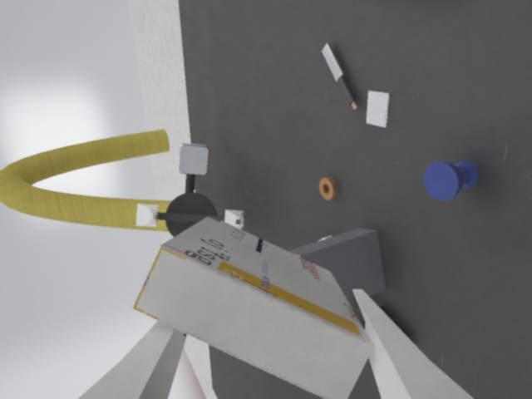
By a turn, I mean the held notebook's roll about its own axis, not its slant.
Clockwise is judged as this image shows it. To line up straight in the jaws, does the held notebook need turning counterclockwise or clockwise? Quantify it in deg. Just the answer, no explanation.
26 degrees counterclockwise
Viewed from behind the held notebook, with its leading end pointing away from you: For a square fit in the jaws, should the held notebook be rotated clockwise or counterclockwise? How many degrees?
26 degrees counterclockwise
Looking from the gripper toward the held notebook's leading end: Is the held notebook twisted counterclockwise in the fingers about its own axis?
No
